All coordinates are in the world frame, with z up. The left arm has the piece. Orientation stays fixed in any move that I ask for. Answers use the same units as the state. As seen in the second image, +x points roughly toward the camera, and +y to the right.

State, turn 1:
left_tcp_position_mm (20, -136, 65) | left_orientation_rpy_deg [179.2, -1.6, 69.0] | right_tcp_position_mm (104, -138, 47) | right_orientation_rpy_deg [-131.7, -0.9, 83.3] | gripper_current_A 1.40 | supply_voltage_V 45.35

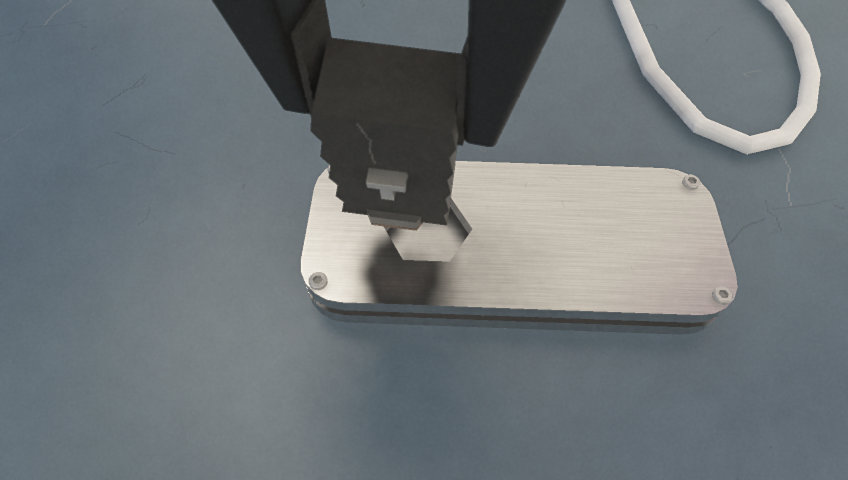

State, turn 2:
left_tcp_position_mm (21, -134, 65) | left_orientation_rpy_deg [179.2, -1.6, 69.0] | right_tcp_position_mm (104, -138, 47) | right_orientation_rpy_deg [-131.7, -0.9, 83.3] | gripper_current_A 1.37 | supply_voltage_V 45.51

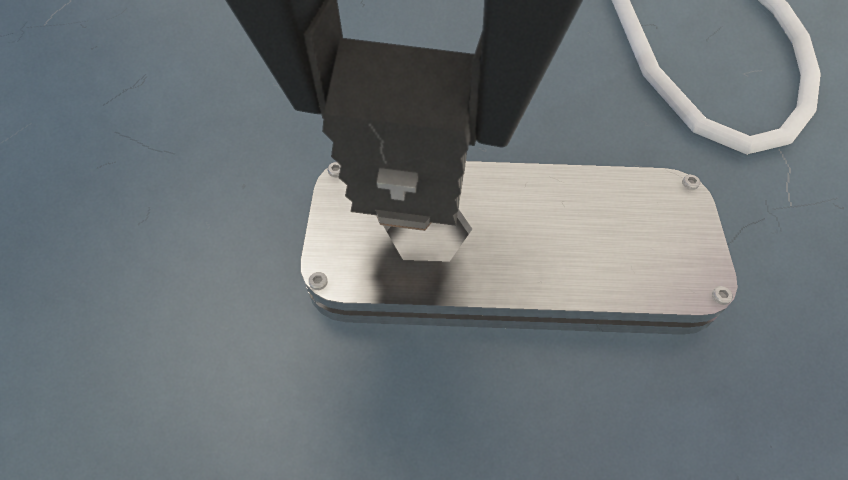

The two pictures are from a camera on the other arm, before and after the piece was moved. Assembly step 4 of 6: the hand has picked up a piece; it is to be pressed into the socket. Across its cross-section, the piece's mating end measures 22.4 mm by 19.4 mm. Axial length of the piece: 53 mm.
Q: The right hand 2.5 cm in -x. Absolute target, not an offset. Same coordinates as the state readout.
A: (79, -138, 47)

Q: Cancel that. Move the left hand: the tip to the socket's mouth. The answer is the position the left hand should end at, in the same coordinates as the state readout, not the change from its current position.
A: (23, -129, 54)

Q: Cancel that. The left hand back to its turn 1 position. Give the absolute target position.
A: (20, -136, 65)
